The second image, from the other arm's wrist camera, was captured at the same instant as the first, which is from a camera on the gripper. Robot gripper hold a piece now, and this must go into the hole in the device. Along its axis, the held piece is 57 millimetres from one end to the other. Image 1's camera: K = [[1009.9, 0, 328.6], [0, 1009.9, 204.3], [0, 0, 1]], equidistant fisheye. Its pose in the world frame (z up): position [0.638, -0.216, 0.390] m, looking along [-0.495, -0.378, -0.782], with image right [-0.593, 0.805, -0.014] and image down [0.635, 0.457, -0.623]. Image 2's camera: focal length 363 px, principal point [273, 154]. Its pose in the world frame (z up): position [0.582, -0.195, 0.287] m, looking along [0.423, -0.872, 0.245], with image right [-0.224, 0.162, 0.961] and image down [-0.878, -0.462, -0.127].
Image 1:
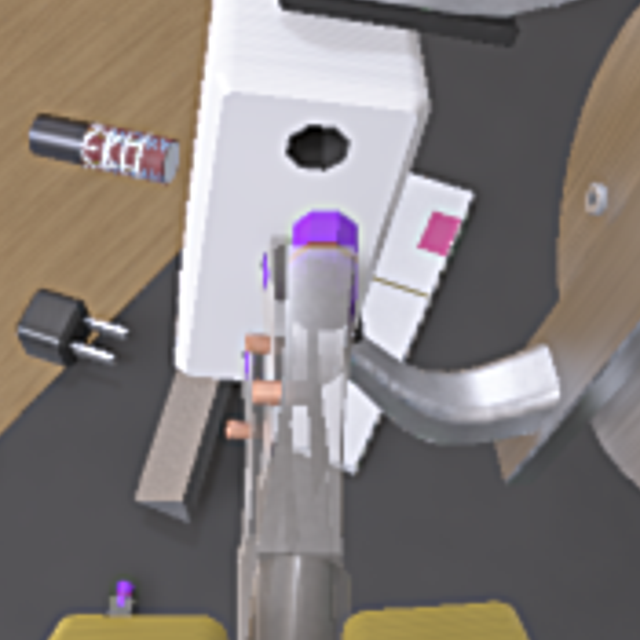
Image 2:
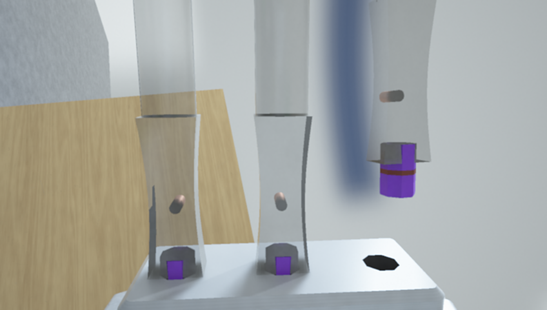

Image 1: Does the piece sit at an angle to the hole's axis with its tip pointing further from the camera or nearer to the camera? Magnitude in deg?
Further, 1°
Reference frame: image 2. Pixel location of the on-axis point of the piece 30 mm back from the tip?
[401, 9]
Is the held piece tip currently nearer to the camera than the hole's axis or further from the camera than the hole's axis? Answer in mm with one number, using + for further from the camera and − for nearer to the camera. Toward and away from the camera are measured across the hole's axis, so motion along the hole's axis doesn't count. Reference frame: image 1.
-2
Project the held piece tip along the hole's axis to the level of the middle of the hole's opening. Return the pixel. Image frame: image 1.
[321, 131]
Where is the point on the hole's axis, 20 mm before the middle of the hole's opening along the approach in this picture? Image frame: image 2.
[387, 149]
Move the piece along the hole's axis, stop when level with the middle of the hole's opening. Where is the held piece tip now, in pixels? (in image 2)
[392, 262]
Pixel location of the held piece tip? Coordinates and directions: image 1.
[326, 230]
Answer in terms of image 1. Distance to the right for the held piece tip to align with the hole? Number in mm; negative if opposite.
0
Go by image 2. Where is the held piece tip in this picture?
[397, 194]
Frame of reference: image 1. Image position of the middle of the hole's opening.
[317, 148]
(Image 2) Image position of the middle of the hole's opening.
[380, 262]
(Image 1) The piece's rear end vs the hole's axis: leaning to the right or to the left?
Left
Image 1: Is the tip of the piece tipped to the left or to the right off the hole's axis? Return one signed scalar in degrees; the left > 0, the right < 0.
-5
